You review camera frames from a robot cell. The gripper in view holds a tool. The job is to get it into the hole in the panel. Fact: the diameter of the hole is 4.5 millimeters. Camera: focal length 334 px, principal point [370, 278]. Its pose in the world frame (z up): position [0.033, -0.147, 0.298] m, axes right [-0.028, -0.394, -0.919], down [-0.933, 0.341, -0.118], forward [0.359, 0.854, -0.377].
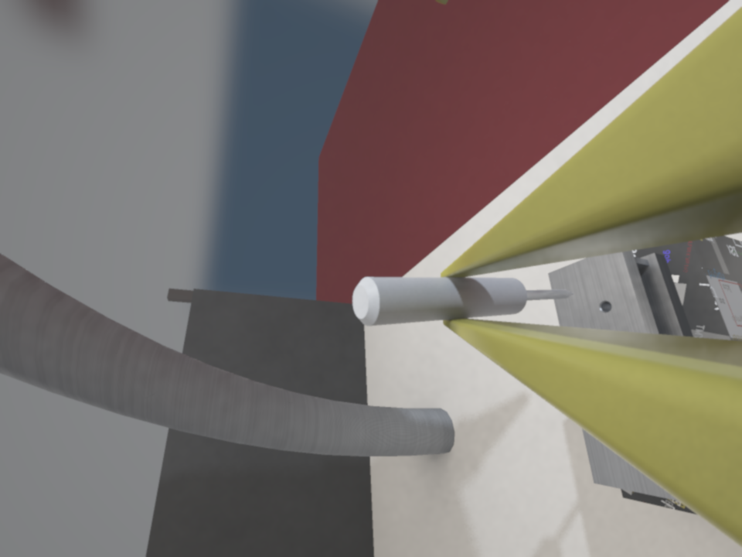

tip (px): [572, 293]
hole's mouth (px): [605, 306]
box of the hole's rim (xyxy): [600, 301, 610, 311]
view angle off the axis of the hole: 33°
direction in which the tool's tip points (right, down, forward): [0.87, 0.00, 0.50]
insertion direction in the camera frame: [0.92, 0.12, 0.38]
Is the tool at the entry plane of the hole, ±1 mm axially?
no
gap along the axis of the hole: 26.1 mm
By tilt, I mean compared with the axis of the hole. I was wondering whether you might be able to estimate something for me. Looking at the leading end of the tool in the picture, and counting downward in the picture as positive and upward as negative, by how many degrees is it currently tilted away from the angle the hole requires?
-6°
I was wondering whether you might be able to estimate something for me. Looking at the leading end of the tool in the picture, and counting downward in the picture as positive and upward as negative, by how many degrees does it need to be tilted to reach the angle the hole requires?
+6°
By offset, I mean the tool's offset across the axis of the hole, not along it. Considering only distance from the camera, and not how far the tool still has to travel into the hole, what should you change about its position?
Move it farther from the camera
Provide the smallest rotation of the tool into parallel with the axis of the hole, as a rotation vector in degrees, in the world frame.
[-5, 9, 0]
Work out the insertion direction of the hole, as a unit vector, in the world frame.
[0.00, 0.00, -1.00]
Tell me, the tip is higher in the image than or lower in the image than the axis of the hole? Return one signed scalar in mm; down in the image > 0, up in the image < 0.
-3.5
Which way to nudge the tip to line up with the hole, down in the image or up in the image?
down
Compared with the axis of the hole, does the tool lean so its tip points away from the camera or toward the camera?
away
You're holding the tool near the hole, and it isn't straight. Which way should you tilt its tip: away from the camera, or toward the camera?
toward
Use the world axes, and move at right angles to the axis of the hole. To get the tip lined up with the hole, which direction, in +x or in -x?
-x
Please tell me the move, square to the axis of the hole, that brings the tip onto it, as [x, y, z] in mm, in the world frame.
[-1.8, 4.5, 0.0]
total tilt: 10°
